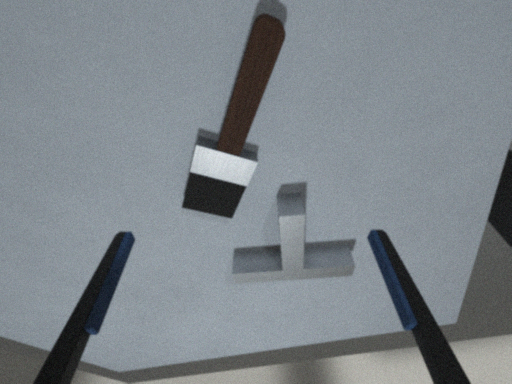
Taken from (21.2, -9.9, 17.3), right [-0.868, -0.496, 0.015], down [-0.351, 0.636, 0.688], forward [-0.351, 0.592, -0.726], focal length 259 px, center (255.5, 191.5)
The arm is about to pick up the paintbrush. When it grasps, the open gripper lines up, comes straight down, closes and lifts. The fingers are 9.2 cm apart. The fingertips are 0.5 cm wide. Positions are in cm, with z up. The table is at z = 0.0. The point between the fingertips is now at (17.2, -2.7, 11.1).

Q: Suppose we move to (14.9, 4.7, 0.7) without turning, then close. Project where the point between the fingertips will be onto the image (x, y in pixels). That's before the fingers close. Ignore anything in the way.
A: (233, 192)

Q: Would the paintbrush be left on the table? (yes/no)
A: no

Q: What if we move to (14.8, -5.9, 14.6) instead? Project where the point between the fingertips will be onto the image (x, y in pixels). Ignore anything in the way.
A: (395, 307)

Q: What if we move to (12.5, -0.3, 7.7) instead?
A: (299, 234)

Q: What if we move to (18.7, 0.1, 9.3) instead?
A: (197, 227)

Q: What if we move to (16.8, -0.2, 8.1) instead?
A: (235, 217)

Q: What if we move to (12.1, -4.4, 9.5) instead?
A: (365, 219)

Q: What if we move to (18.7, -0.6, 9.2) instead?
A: (203, 217)

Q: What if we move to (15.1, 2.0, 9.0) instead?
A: (243, 259)
